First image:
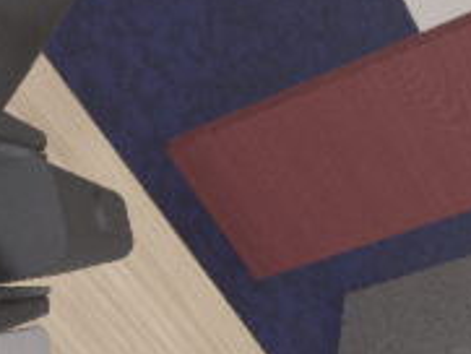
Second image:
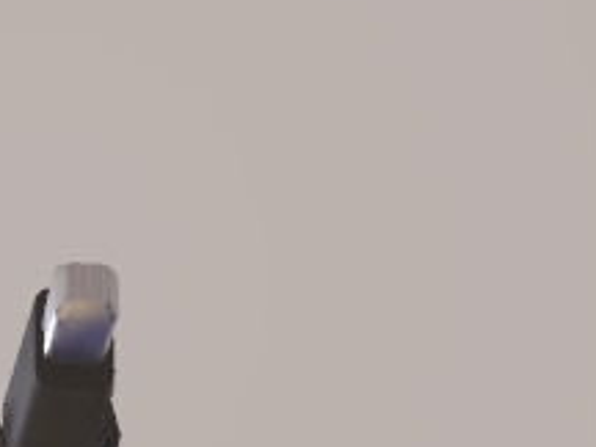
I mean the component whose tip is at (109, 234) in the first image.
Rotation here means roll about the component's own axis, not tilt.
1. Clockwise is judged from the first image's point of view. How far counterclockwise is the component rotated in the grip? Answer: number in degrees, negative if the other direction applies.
12
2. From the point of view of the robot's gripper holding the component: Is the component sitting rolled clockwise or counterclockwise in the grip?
counterclockwise
